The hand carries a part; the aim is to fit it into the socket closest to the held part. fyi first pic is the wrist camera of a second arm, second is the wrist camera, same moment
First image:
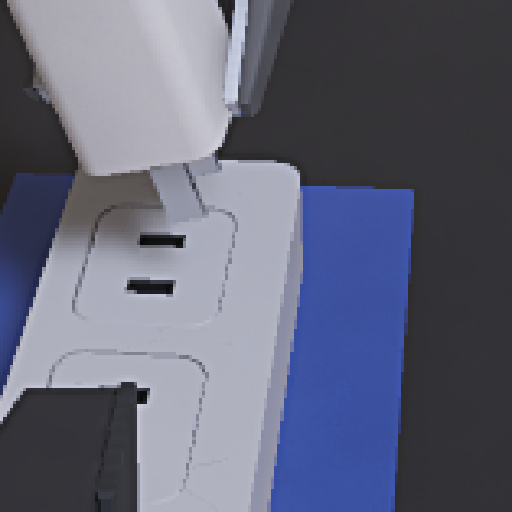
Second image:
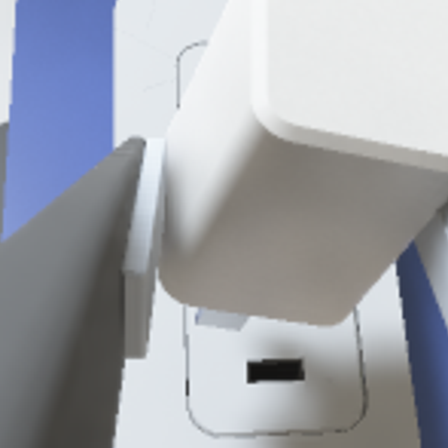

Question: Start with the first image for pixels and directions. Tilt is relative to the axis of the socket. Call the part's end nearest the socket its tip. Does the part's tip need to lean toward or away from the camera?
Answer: It needs to lean away from the camera.

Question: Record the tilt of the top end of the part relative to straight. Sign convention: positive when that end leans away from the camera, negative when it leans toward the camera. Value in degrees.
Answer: 4°

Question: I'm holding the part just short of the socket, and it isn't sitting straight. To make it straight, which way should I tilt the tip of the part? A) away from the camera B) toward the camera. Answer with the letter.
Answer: A

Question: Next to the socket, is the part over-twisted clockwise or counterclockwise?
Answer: clockwise

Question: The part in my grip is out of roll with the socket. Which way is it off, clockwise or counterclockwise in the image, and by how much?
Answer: Clockwise, by 4°.

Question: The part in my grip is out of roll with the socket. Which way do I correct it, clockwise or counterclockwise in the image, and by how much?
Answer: Counterclockwise, by 4°.

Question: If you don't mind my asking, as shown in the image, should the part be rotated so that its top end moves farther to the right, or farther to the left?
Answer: Its top end should move 16° farther to the right.

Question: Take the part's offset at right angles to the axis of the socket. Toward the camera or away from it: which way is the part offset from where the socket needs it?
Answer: Toward

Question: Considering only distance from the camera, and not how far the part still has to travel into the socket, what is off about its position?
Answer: It is too close to the camera

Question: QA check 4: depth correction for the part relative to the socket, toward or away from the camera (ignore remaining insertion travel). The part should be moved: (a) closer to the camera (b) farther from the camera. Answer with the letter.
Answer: b

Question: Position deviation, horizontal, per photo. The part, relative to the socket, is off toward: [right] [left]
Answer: Right
